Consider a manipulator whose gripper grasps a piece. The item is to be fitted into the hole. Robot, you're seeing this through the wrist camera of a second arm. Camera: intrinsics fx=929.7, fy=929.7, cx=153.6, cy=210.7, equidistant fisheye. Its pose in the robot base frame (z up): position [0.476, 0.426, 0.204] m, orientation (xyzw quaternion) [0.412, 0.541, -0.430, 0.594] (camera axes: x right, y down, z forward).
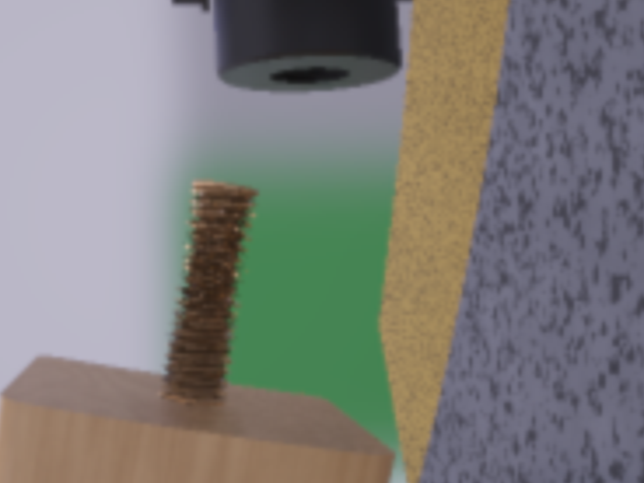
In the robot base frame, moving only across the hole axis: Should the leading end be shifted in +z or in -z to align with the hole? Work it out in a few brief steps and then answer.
Move right ≈ 7.9 mm, along [-0.03, 0.05, -1.00]
Move away from the camera ≈ 5.7 mm, along [0.34, -0.94, -0.05]
z: 7.9 × -1.0 + 5.7 × -0.05 = -8.2 mm
So: -z
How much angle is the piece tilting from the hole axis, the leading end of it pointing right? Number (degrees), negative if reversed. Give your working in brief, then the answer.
Leading end at [226, 185]
20 mm back along its center line: [188, 416]
If it were straight, that would be at [232, 419]
The difference has a component of 43.8 px left
At about 11.65 px/mm, that's 43.8 / 11.65 = 3.8 mm
Its tail end leans asin(3.8 / 20) = 11° that way, so its leading end points right
So: 11
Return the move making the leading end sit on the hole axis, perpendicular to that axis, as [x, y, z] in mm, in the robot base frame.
[1.7, -4.9, -8.1]
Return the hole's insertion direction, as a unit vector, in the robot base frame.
[-0.94, -0.34, 0.01]
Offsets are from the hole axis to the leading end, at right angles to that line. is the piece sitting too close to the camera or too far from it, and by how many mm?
too close to the camera, 5.7 mm
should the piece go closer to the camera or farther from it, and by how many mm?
farther from the camera, 5.7 mm
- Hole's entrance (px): [309, 75]
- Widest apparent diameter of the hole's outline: 81 px
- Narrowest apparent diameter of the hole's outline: 16 px
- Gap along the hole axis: 10.4 mm
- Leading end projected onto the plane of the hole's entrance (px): [221, 66]
